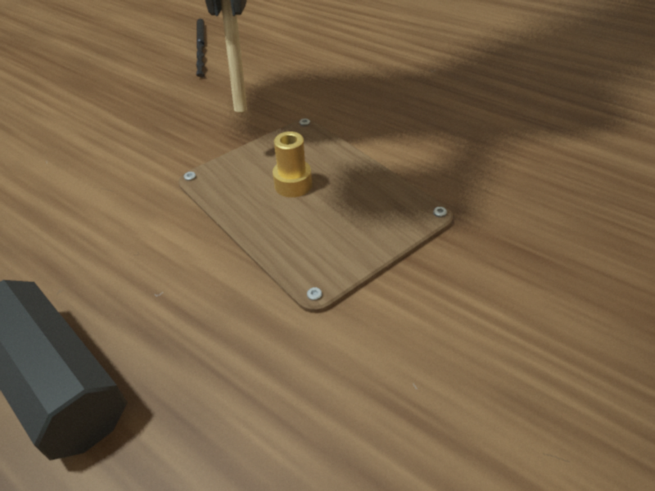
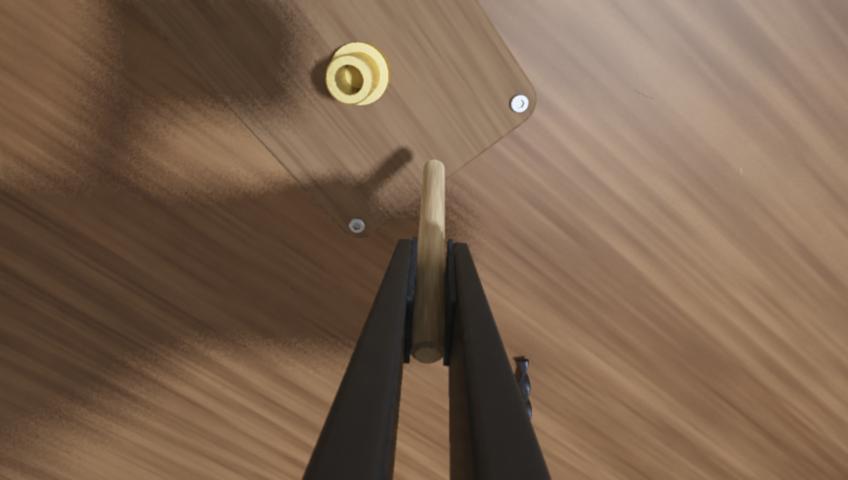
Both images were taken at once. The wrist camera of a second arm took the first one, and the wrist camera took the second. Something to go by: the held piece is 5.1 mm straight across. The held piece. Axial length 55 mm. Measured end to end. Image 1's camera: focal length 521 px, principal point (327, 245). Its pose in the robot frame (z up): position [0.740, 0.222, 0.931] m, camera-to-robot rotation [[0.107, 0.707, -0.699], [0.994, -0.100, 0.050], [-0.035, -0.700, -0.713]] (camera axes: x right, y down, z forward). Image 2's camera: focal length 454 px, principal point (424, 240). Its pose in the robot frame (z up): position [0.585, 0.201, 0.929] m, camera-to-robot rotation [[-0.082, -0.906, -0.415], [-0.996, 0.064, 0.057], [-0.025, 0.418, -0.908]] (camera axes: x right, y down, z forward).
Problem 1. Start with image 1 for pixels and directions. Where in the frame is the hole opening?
(288, 139)
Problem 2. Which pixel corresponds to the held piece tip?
(241, 111)
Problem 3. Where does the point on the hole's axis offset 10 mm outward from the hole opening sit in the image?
(286, 115)
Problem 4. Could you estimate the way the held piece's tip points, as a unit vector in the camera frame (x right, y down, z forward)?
[0.03, 0.85, 0.53]
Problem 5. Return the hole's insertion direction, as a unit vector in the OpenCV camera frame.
[0.03, 0.70, 0.71]
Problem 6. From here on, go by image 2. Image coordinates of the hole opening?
(349, 80)
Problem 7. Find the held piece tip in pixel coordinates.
(434, 167)
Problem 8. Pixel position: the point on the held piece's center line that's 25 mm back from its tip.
(431, 230)
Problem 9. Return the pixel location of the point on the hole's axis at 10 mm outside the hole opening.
(340, 84)
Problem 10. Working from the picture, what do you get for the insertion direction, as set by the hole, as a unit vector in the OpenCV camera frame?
[0.03, -0.42, 0.91]
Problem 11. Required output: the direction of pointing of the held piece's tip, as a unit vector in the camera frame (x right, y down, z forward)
[0.03, -0.62, 0.78]
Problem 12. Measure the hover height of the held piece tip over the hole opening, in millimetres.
0.6
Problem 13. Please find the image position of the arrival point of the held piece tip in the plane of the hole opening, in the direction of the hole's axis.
(434, 167)
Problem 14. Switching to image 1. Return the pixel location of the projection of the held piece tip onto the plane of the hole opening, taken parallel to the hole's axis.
(241, 112)
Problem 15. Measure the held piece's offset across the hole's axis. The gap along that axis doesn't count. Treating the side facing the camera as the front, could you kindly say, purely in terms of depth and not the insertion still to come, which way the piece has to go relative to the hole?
Toward the front
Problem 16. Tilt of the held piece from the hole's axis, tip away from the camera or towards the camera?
towards
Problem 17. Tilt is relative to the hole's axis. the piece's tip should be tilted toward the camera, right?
no
